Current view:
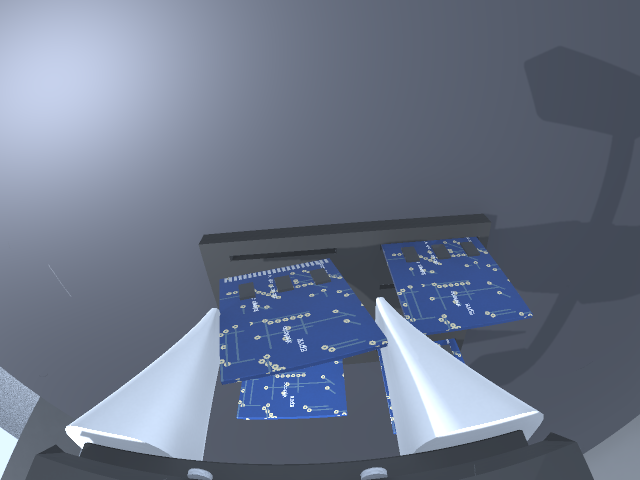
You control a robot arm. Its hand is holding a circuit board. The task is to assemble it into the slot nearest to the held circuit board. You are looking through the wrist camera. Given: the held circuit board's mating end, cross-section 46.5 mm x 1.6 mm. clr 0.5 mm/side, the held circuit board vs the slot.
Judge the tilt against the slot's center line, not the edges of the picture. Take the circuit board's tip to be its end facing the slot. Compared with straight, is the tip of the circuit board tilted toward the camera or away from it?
The tip is tilted 12° away from the camera.
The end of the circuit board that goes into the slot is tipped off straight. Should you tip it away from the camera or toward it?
toward
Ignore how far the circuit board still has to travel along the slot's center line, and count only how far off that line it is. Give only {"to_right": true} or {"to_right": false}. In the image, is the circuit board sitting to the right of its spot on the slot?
{"to_right": false}
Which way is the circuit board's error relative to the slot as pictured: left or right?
Left
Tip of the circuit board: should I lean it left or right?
Right.
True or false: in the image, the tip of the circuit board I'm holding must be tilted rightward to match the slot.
True
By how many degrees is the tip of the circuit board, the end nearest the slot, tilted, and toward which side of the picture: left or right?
11° to the left
